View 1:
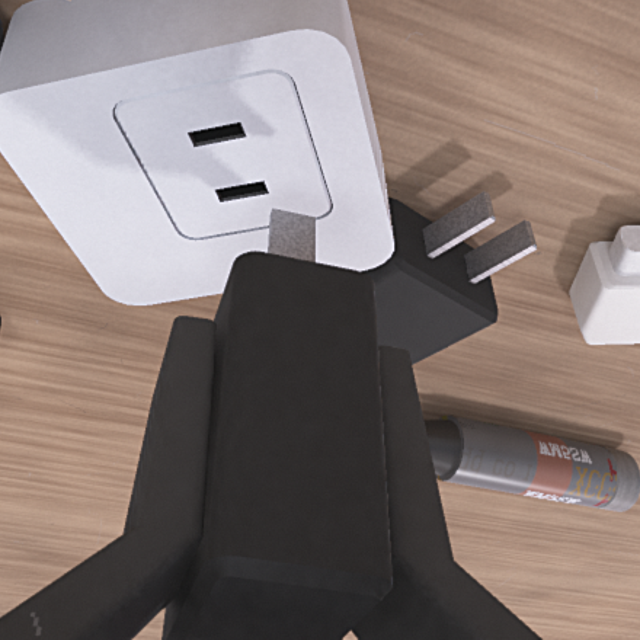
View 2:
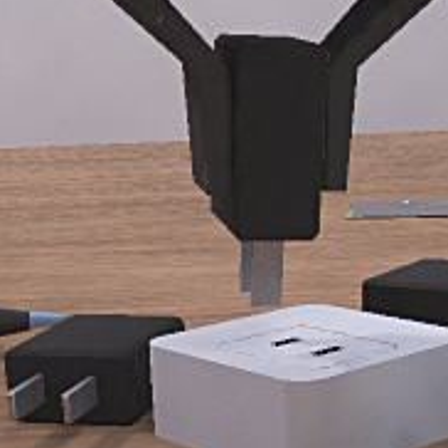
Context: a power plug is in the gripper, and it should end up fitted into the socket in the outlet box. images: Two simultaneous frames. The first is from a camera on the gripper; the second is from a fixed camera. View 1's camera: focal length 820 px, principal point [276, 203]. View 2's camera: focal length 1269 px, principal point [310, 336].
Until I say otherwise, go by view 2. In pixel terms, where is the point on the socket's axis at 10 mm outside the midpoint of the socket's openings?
[304, 299]
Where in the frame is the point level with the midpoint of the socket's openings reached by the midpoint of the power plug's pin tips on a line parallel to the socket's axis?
[261, 345]
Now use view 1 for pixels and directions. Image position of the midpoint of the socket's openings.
[229, 164]
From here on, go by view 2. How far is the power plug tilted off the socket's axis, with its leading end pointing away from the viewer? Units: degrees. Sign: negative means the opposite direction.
2
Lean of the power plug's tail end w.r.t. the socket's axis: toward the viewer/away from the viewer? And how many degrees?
Toward, 2°
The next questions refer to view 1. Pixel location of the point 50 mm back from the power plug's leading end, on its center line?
[265, 601]
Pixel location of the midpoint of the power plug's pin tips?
[281, 243]
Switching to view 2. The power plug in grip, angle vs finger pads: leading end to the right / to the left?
Left
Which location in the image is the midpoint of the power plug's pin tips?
[259, 299]
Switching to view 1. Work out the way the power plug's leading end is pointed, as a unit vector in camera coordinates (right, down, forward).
[0.04, -0.71, 0.71]
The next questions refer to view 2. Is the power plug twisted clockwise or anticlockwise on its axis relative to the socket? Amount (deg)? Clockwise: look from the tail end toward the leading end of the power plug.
Clockwise, 29°
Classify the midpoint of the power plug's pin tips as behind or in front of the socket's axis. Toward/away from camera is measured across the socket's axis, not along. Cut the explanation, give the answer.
Behind
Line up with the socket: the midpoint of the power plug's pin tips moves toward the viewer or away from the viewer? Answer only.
Toward
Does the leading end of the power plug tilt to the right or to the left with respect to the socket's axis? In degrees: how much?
Left, 5°
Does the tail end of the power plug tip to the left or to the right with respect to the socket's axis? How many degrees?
Right, 5°
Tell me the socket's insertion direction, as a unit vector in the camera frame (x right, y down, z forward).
[0.03, 0.97, 0.23]
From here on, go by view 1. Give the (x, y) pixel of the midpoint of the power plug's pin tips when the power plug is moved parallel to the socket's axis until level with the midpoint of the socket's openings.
[280, 192]
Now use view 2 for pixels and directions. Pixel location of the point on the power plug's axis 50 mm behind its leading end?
[268, 56]
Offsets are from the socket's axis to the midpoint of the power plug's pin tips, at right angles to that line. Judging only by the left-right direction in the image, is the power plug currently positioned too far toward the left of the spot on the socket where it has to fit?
Yes
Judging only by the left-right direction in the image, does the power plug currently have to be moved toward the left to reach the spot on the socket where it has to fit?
No
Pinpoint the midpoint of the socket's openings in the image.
[306, 346]
